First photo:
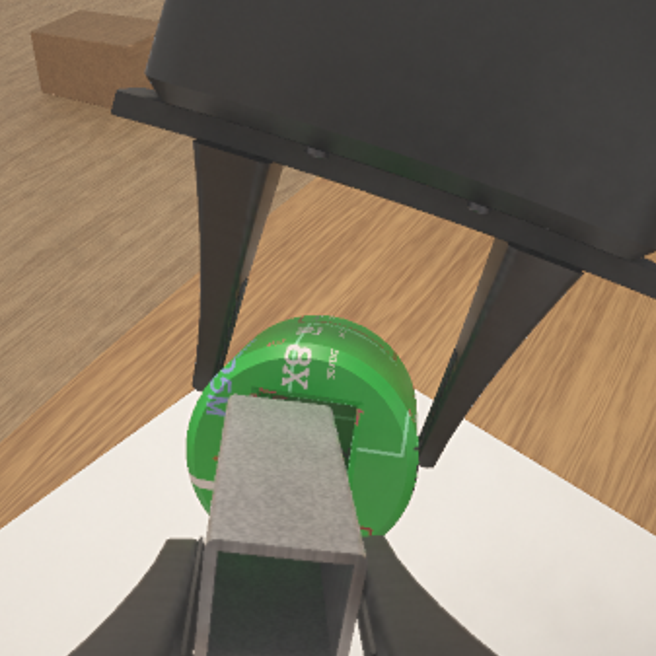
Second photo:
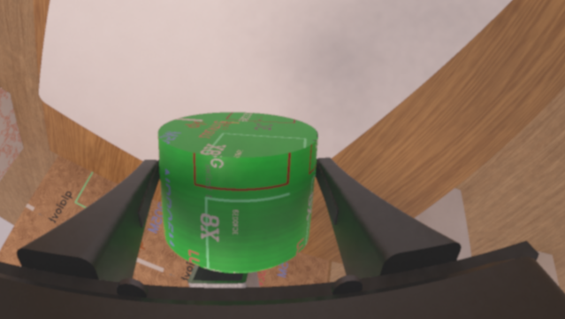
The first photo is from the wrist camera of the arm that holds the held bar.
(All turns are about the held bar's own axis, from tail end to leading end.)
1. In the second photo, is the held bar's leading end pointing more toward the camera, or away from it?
Toward
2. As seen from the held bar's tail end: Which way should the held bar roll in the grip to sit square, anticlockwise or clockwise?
Anticlockwise
